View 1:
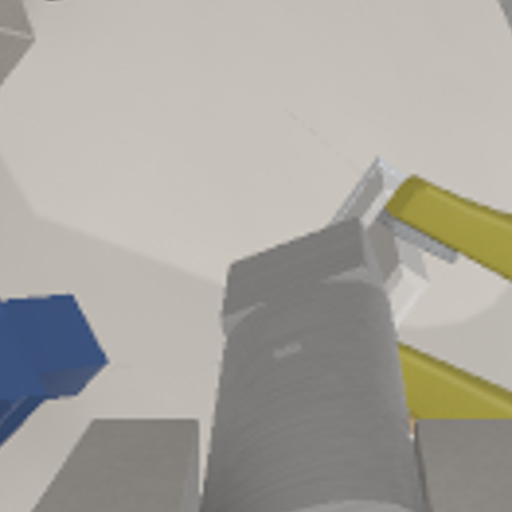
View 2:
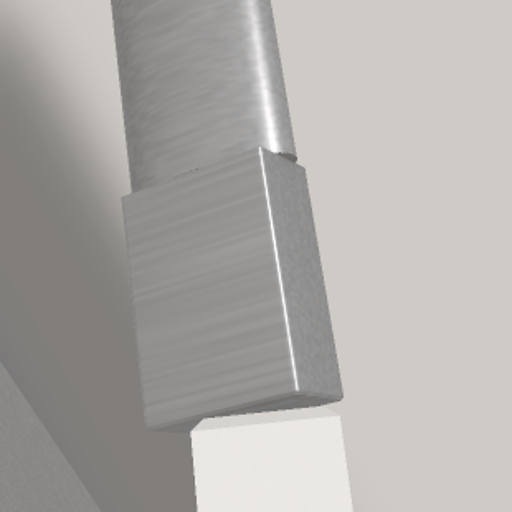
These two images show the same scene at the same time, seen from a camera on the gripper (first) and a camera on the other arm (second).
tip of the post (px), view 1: [386, 314]
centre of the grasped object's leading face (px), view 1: [306, 274]
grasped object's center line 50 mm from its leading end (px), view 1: [306, 403]
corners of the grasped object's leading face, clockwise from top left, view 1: [227, 263], [359, 214], [386, 284], [255, 332]
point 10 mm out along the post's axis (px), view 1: [389, 334]
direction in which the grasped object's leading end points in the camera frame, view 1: [0.00, -0.38, 0.92]
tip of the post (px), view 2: [263, 414]
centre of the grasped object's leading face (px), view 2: [244, 415]
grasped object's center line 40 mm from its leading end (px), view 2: [195, 56]
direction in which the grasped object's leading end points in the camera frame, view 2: [0.14, 0.93, -0.35]
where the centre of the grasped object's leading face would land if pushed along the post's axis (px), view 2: [247, 438]
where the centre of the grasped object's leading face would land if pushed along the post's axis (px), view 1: [306, 270]
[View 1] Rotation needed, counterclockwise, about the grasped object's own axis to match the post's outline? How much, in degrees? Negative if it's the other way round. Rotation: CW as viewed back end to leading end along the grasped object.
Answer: 34
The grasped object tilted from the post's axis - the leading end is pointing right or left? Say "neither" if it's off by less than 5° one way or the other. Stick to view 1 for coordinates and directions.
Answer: neither
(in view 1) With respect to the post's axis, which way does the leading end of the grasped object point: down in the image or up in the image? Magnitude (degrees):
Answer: up, 3°
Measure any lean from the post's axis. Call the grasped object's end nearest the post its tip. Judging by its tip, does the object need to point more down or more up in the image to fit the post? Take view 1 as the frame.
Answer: down
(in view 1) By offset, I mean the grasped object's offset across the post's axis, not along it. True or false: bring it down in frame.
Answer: True
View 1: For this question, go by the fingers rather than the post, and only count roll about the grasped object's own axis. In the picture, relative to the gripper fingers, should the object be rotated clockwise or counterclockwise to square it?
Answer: It should be rotated clockwise.
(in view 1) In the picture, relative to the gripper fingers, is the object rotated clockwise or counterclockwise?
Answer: It's rotated counterclockwise.
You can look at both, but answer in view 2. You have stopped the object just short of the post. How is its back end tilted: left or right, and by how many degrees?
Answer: Left, 2°
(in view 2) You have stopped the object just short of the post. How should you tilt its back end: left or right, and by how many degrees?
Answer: Right, 2°
